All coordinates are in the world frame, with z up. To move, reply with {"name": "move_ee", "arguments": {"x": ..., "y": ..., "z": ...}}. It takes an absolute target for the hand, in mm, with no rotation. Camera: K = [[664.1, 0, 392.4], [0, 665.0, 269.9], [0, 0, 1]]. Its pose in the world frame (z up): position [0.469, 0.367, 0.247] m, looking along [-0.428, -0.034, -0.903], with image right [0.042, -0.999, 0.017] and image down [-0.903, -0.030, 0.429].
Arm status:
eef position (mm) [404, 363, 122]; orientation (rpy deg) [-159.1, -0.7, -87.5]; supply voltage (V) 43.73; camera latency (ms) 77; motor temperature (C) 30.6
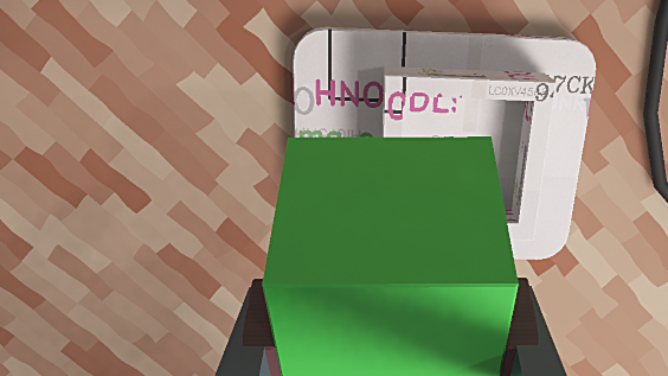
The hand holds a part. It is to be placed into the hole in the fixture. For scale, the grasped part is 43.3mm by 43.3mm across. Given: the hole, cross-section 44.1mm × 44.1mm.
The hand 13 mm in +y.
{"name": "move_ee", "arguments": {"x": 404, "y": 376, "z": 122}}
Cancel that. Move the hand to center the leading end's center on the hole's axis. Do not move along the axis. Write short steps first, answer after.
Now at [404, 363, 122]
Move by [-9, -27, 0]
x: 404 - 9 = 395
y: 363 - 27 = 336
z: 122 + 0 = 122
Final answer: {"name": "move_ee", "arguments": {"x": 395, "y": 336, "z": 122}}
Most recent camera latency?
77 ms
